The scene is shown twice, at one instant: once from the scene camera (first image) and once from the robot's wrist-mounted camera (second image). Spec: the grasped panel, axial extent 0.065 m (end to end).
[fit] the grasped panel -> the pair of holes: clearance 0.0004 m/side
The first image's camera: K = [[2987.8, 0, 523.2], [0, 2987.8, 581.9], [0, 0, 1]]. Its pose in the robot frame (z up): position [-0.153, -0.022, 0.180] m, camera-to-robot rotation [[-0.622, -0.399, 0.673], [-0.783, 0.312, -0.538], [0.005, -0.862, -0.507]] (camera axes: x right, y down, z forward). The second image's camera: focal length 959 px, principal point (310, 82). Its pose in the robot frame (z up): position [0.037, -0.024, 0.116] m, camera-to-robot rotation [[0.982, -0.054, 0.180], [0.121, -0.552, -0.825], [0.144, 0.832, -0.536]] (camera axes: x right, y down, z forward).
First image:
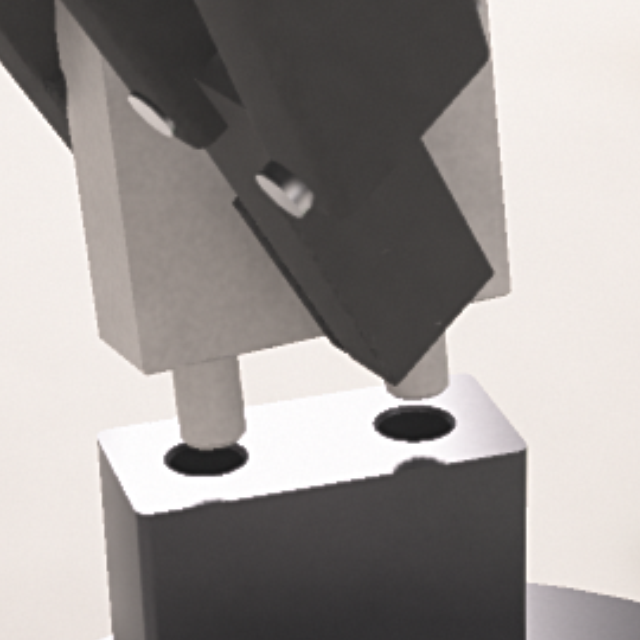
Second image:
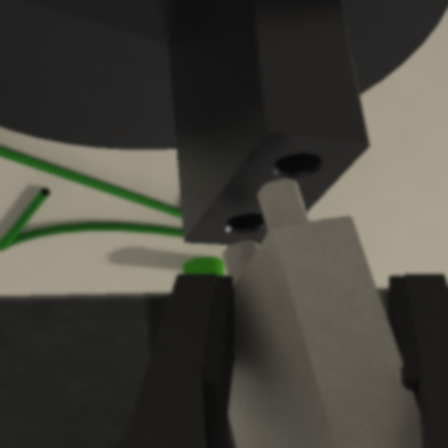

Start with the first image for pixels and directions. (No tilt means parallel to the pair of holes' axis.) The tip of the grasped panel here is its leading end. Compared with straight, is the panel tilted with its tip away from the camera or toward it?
It's tilted with its tip toward the camera.

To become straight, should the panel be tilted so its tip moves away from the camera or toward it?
It should be tilted so its tip moves away from the camera.

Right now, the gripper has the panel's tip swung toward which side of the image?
Right

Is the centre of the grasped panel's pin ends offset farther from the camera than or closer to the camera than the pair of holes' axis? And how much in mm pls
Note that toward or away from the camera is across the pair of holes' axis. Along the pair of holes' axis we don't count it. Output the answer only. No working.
closer, 3.0 mm

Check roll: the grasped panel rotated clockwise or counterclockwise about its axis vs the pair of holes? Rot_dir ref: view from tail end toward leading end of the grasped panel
counterclockwise

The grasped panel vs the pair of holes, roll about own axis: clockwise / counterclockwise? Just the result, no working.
counterclockwise

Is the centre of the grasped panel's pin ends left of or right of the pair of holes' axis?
right

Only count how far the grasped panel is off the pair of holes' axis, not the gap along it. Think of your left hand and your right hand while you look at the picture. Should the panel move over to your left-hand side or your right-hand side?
It should move over to the left-hand side.

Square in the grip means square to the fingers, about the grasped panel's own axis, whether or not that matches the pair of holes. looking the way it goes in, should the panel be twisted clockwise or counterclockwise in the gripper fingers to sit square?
counterclockwise

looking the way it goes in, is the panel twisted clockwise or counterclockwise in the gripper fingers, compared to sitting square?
clockwise
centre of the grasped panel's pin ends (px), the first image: (317, 415)
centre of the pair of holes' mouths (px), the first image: (311, 440)
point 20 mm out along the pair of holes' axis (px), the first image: (304, 247)
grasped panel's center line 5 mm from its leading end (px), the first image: (312, 364)
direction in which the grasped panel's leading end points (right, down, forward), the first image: [0.08, 0.92, 0.39]
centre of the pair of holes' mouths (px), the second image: (271, 196)
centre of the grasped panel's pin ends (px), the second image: (257, 218)
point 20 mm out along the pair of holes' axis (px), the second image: (287, 314)
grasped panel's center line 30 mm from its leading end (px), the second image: (311, 405)
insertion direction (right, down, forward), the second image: [-0.14, -0.83, 0.54]
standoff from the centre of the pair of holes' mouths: 4.2 mm
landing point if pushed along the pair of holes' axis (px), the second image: (254, 194)
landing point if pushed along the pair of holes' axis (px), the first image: (318, 454)

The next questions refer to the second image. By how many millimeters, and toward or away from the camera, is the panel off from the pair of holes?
1.5 mm toward the camera.

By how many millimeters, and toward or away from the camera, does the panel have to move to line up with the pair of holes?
1.5 mm away from the camera.
